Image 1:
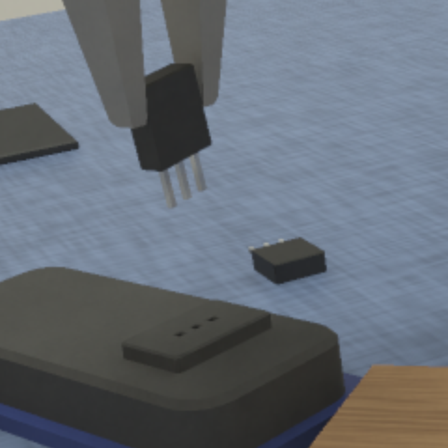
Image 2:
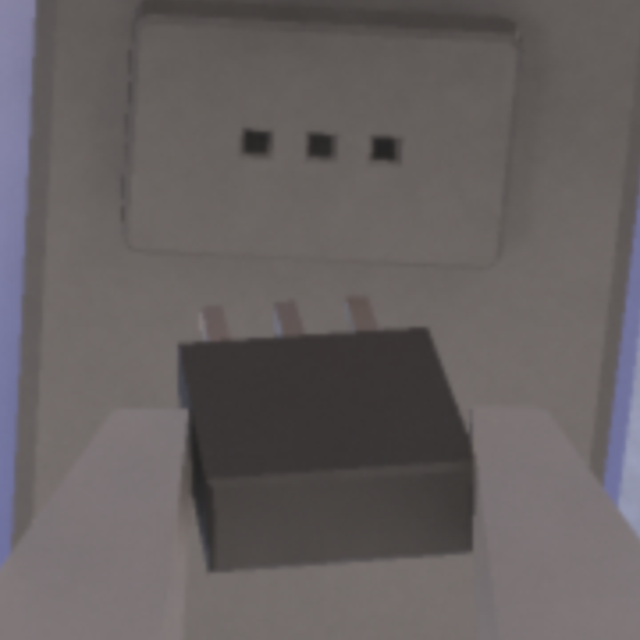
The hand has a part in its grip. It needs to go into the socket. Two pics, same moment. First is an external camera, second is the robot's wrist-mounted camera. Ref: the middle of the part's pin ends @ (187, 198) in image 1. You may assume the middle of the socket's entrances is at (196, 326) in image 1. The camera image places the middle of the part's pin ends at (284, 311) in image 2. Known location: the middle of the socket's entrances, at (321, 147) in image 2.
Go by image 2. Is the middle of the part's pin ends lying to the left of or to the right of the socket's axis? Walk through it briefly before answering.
Leading end at (284, 311), socket at (321, 147)
Gap along the axis ≈ 20.5 mm
Pushed straight in, it lands at (270, 143)
Its miss has a component of 49.7 px left
Scale that way ≈ 18.48 px/mm
Offset = 49.7 / 18.48 = 2.7 mm
=> Left

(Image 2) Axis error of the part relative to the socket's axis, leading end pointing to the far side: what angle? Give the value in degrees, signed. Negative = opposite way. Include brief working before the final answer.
If it were straight, the part would be seen about 26° from end-on
It's seen about 27° from end-on
Its rear end leans 27 - 26 = 1° to the far side, so its leading end points to the near side
=> -1

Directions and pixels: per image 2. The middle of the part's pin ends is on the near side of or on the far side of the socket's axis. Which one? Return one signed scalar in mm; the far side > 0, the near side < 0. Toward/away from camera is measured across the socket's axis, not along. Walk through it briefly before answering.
Image 2: leading end at (284, 311), socket at (321, 147)
Image 1: leading end at (187, 198), socket at (196, 326)
Let g be the gap along the axis, d the offset away from image 2's camera, and s the offset to the right in image 2
s ≈ -2.7 mm
In image 2 it looks 7.6 mm out along the axis: 0.4 g + 0.92 d + 0.02 s = 7.6
In image 1 it looks 19.8 mm out along the axis: 0.94 g + 0.23 d - 0.26 s = 19.8
Solving: g = 20.5 mm, d = -0.6 mm
=> -0.6

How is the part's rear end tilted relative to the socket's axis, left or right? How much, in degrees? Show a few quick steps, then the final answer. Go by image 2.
Leading end at (284, 311)
10 mm back along its center line: (312, 410)
If it were straight, that would be at (292, 410)
The difference has a component of 20.1 px right
At about 22.28 px/mm, that's 20.1 / 22.28 = 0.9 mm
Its rear end leans asin(0.9 / 10) = 5° that way, so its leading end points left
=> 5° right

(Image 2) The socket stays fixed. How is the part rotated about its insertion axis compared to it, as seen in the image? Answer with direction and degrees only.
counterclockwise 5 degrees
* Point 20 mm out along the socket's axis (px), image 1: (174, 206)
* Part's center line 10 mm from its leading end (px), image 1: (172, 137)
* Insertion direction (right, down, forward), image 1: [0.11, 0.91, 0.41]
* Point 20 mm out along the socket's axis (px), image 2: (340, 310)
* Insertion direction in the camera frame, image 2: [-0.05, -0.36, 0.93]
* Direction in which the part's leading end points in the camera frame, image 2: [-0.14, -0.36, 0.92]
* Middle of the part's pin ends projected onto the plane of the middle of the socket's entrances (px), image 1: (208, 320)

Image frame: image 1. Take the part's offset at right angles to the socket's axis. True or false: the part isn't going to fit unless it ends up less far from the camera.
True
